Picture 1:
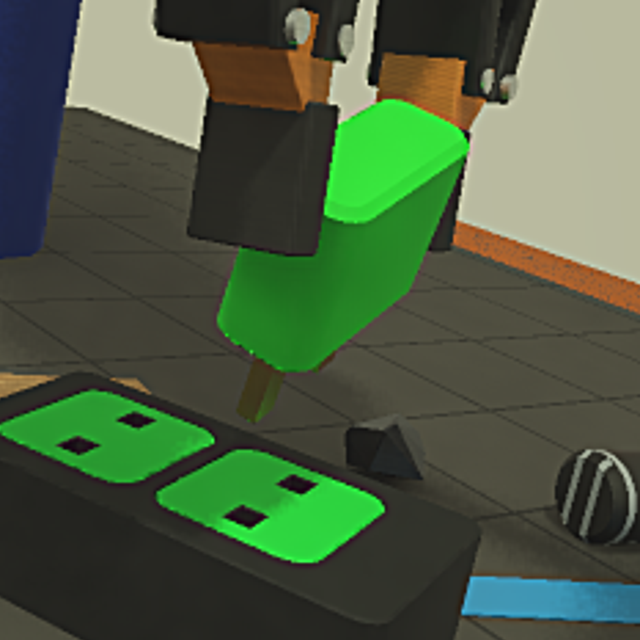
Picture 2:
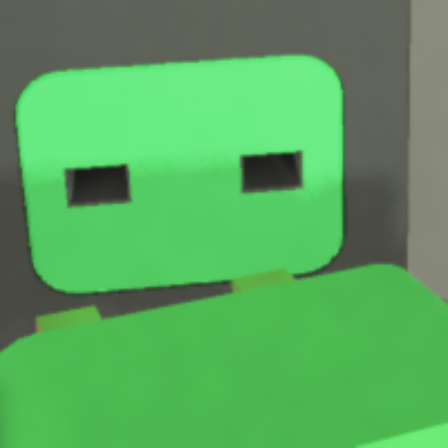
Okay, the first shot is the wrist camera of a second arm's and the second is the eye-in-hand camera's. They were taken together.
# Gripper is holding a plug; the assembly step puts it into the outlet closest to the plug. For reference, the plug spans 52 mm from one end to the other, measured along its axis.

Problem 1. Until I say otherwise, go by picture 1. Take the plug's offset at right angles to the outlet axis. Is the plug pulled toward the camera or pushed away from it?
pushed

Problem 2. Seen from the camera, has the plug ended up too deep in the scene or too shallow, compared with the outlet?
Too deep

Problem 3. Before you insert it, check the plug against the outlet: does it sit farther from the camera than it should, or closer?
Farther

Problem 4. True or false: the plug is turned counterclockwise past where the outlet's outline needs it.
False

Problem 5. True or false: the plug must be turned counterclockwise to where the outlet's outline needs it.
True

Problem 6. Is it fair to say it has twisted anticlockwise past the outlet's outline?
No

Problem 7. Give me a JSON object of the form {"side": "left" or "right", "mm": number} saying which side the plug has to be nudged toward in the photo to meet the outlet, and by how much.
{"side": "right", "mm": 1.9}

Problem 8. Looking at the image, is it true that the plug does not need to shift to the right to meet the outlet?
No

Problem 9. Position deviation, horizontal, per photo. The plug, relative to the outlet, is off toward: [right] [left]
Left

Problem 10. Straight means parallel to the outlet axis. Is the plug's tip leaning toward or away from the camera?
It's leaning away from the camera.

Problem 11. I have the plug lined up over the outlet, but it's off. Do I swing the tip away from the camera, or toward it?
Toward the camera.

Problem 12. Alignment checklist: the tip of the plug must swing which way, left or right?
right

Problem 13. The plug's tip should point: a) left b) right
b
